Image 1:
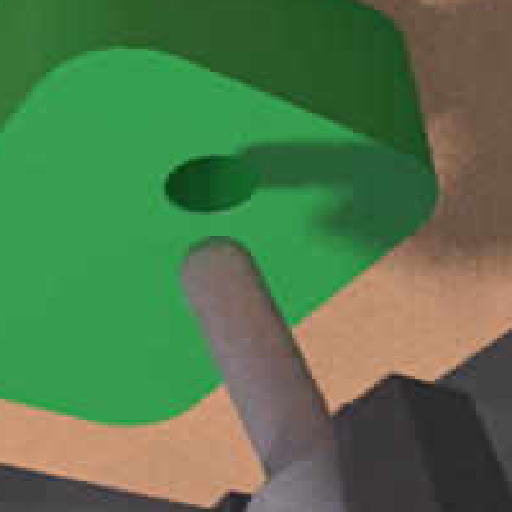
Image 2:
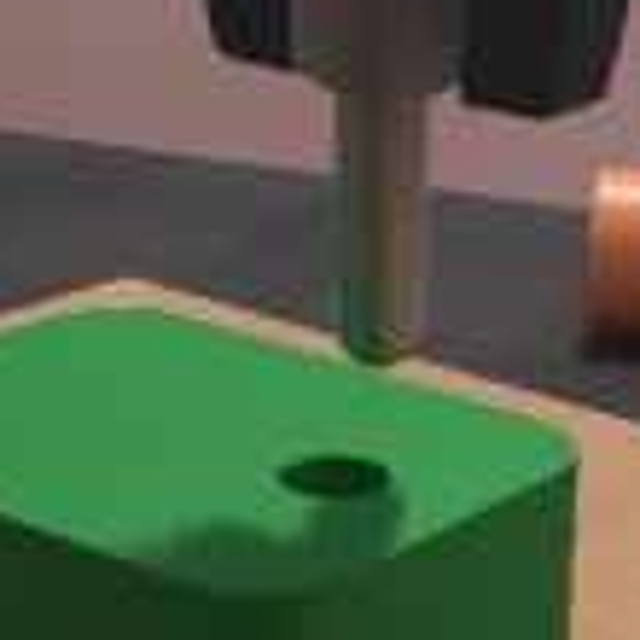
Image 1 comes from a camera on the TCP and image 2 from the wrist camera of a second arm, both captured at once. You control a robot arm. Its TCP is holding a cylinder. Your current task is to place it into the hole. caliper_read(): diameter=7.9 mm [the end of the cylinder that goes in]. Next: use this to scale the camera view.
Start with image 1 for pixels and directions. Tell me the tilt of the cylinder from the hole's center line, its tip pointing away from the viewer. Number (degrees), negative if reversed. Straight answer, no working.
1
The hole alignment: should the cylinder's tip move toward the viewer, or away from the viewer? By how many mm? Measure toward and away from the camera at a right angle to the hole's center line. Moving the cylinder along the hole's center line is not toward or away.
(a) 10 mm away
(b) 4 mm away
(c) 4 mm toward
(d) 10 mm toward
b
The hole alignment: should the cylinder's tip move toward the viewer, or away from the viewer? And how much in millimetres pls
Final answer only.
Away, 4 mm
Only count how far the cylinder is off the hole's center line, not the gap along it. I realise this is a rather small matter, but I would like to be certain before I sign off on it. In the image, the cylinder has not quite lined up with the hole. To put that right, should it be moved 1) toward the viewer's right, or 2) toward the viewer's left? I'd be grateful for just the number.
1
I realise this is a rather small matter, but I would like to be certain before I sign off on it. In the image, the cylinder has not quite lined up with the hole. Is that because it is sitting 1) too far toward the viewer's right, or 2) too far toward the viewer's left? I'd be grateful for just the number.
2
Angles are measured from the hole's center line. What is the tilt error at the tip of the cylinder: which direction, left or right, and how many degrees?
Left, 16°
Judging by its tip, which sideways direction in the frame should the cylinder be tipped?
Right
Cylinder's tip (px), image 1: (204, 246)
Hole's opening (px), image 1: (212, 186)
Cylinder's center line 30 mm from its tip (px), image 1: (322, 494)
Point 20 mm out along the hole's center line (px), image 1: (228, 344)
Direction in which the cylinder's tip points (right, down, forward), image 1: [-0.36, -0.81, 0.46]
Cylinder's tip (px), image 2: (377, 359)
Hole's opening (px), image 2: (334, 475)
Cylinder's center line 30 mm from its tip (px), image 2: (383, 47)
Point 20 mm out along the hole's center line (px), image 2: (333, 258)
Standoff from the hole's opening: 11 mm
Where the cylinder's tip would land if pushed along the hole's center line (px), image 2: (377, 470)
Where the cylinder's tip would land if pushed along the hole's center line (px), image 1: (197, 165)
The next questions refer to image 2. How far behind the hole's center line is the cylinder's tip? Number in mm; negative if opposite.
1
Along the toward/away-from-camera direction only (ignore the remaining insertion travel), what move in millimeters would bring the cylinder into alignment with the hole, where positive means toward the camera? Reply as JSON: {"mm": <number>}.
{"mm": 1}
